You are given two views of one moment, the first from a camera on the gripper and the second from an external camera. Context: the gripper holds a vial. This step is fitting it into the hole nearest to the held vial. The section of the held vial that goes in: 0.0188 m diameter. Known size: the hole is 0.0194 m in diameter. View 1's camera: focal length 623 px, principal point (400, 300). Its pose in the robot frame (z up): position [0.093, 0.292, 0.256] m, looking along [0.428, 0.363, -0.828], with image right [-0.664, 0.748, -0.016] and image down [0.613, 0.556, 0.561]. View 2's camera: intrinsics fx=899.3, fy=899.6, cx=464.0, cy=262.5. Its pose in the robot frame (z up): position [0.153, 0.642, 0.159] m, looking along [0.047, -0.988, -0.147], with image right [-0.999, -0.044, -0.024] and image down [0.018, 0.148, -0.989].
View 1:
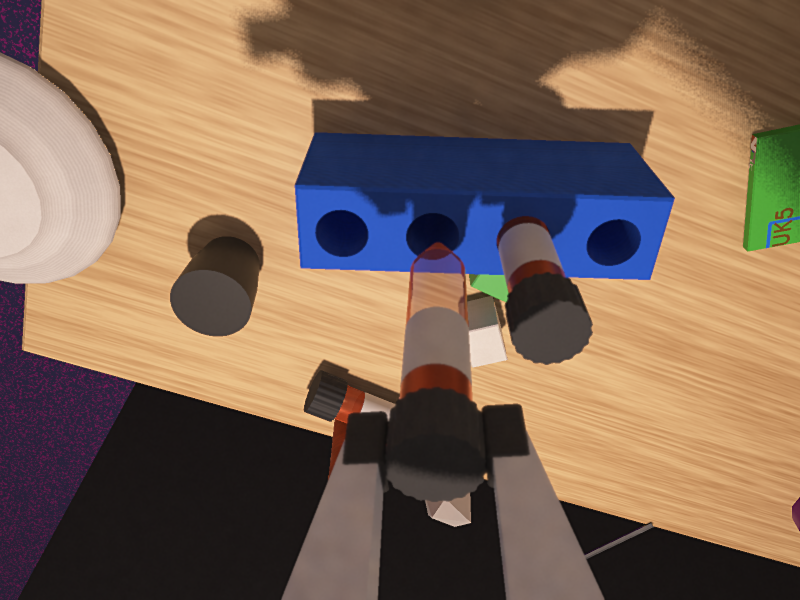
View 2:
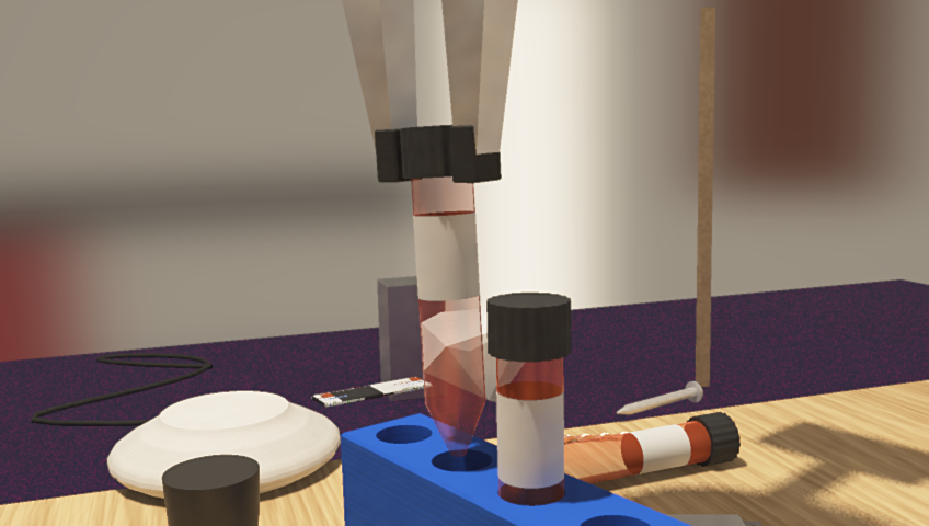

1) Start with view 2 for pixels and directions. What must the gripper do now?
Shift the vial 1.0 mm to the right and 3.3 mm further from the camera. Then push it straight in.
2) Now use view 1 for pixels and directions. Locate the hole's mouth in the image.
(432, 237)
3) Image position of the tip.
(438, 248)
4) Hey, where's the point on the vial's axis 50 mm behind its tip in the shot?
(436, 332)
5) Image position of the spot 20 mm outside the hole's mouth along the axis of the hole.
(434, 265)
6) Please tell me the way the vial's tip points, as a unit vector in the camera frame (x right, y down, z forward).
[0.06, -0.57, 0.82]
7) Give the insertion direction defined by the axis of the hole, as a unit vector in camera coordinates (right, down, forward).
[0.02, -0.56, 0.83]
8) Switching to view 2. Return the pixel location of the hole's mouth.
(461, 460)
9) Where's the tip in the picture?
(458, 454)
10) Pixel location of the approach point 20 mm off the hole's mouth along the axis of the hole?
(460, 399)
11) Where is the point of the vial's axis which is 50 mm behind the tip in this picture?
(449, 296)
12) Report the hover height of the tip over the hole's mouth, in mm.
3.2 mm
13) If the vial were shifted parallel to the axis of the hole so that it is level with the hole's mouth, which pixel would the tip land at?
(458, 464)
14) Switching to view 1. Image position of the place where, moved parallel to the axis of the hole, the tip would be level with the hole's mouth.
(437, 243)
